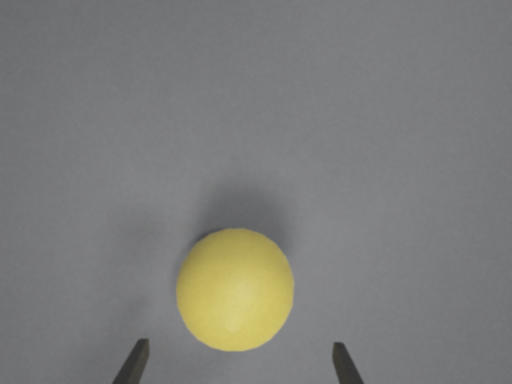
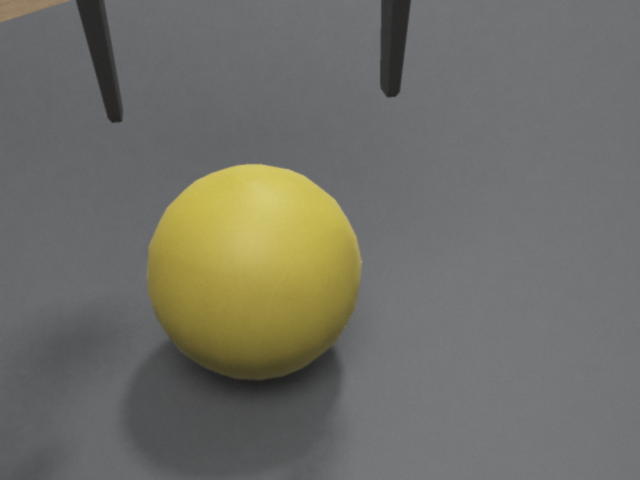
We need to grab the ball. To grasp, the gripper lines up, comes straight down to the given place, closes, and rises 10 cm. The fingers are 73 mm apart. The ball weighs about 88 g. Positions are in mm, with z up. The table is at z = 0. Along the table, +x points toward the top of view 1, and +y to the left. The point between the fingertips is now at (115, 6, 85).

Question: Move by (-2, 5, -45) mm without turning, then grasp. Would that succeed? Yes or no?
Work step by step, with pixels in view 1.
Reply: Open fingertips: (166, 285) and (301, 288)
Their height above the table: 40 mm
Way in: clear.
The fingers overlap it by 26 mm from their tips.
Width at the pads: 62 mm
Once gripped, the pads press on it about 10° from head-on.
Weight: about 88 g
Center of mass: (235, 286), 4 mm horizontally from the middle of where it's gripped
The pads can hold that.
Answer: Yes

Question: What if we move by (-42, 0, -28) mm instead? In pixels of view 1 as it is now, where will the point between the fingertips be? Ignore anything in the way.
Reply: (244, 372)

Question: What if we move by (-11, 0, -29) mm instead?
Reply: (243, 321)

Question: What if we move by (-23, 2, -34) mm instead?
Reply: (240, 335)

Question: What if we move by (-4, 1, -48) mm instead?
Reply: (241, 287)
